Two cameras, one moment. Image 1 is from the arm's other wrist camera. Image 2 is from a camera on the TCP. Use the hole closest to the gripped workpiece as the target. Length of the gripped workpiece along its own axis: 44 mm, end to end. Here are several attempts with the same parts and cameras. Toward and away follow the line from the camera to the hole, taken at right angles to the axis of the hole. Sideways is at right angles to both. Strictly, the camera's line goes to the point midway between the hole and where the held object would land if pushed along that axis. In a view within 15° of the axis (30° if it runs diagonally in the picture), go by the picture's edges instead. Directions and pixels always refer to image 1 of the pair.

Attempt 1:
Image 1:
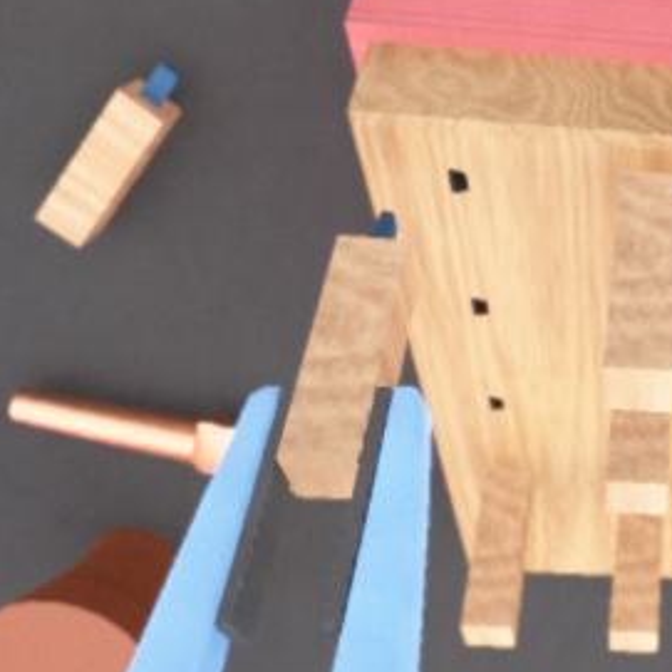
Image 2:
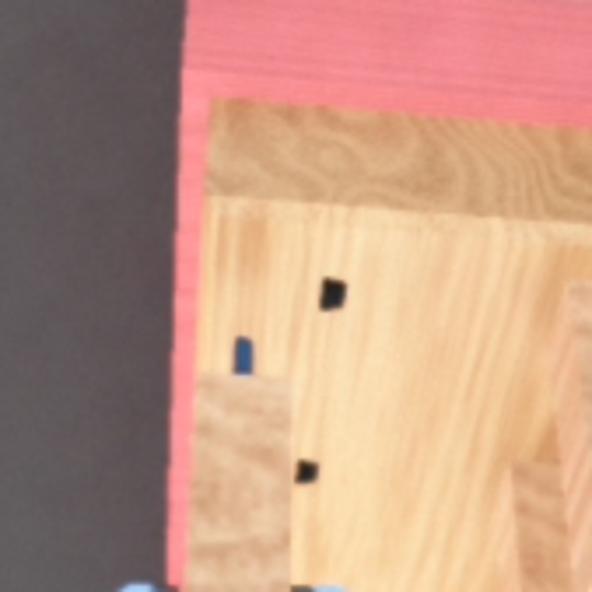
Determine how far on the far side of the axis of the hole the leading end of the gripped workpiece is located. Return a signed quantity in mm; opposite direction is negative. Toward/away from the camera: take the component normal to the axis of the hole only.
+5
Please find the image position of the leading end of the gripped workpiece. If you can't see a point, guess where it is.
[390, 217]
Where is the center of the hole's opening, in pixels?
[458, 181]

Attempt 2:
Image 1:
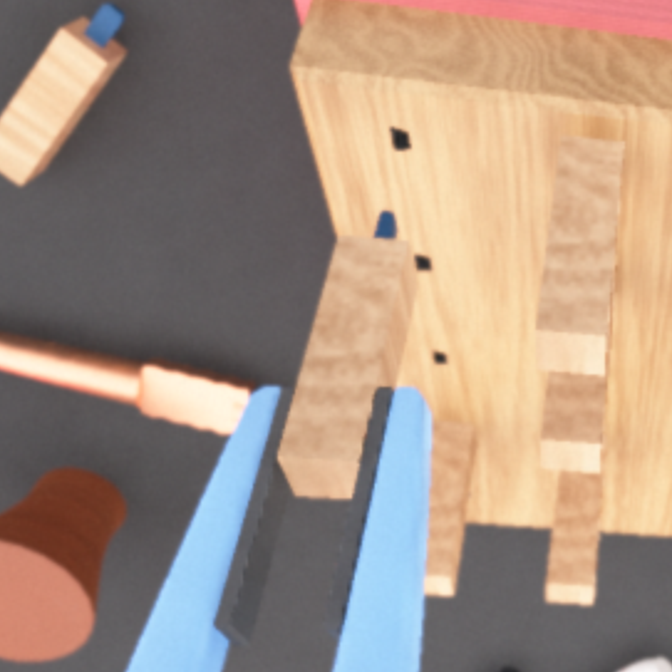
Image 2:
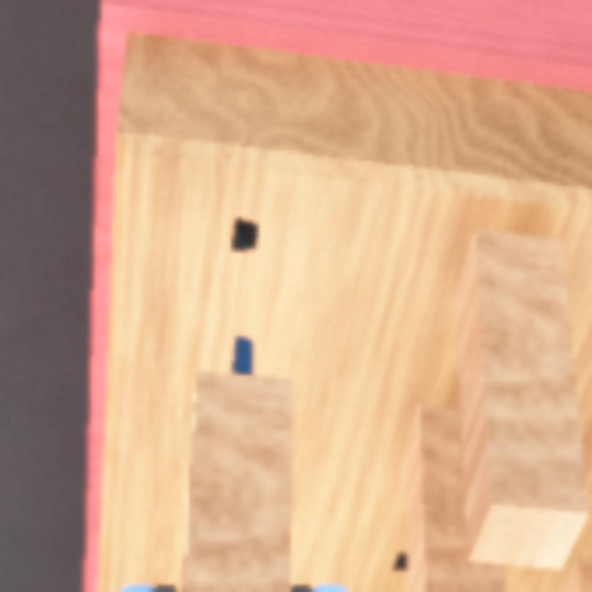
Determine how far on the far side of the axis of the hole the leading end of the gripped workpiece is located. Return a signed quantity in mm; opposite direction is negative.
+2
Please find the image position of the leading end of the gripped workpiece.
[390, 217]
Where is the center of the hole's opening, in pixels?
[400, 139]

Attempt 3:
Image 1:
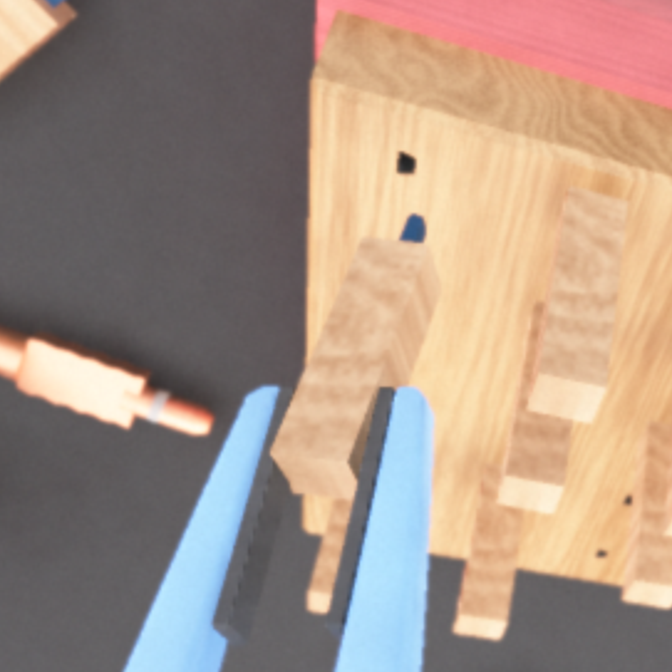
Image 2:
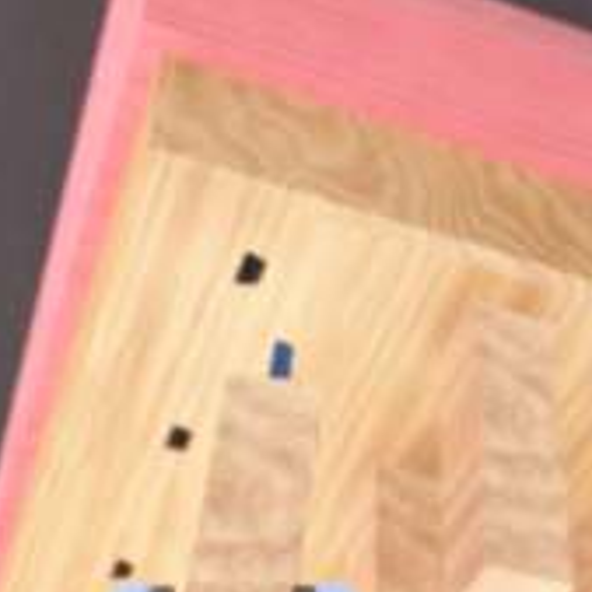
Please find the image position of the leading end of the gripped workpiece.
[420, 221]
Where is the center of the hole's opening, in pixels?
[406, 164]

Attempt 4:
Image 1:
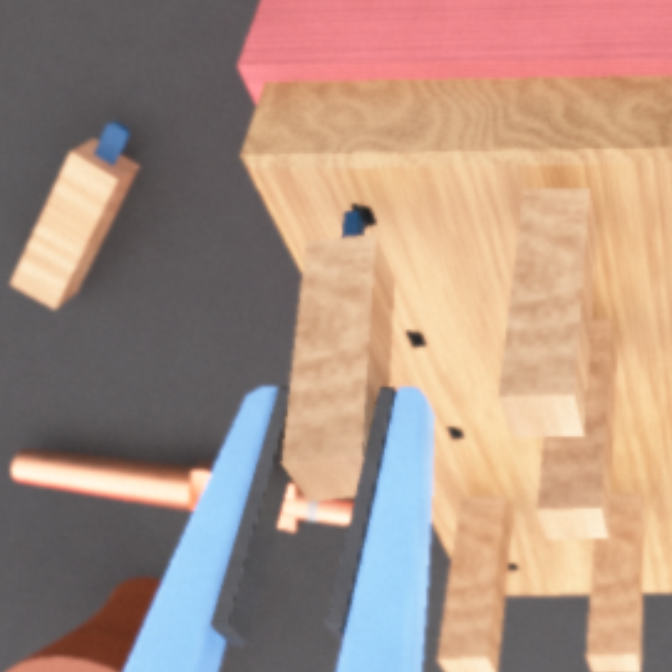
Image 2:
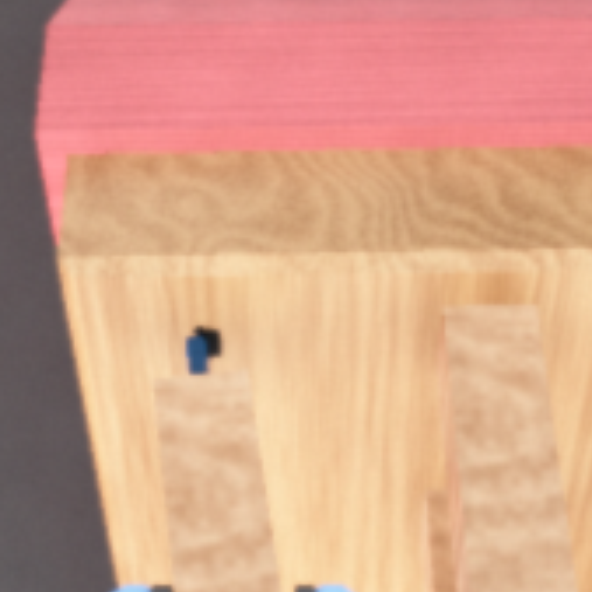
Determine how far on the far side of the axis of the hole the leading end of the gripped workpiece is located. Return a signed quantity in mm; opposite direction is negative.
+1
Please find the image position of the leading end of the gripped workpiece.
[355, 217]
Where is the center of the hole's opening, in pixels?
[364, 215]
